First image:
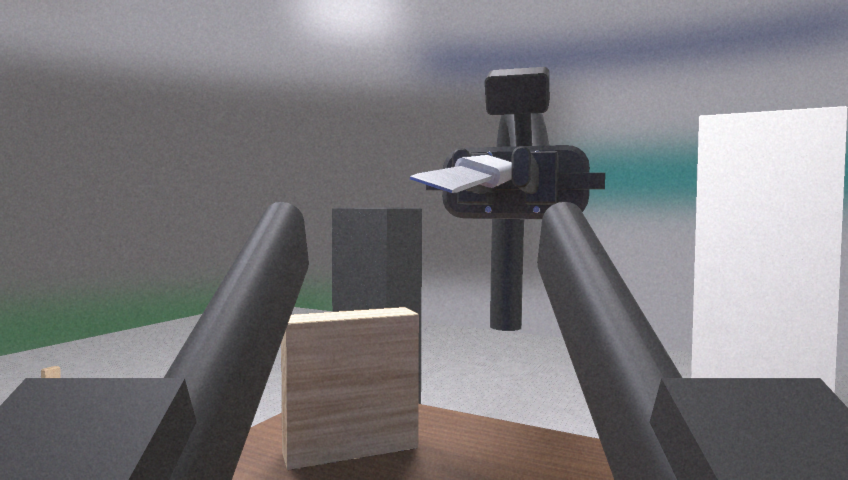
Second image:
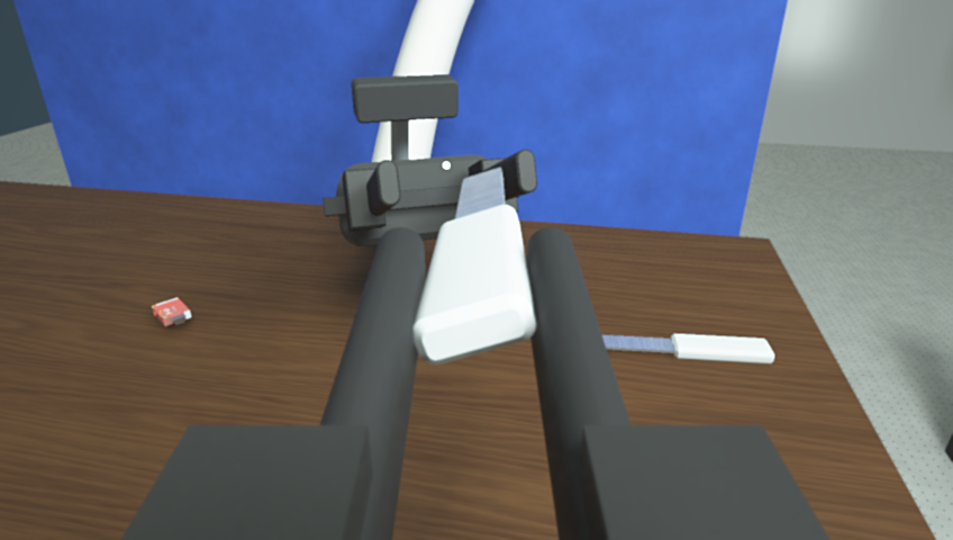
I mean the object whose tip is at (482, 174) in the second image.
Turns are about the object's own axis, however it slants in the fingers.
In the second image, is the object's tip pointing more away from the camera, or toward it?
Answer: Away
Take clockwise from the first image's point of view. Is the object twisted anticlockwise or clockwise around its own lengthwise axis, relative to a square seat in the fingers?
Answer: Clockwise
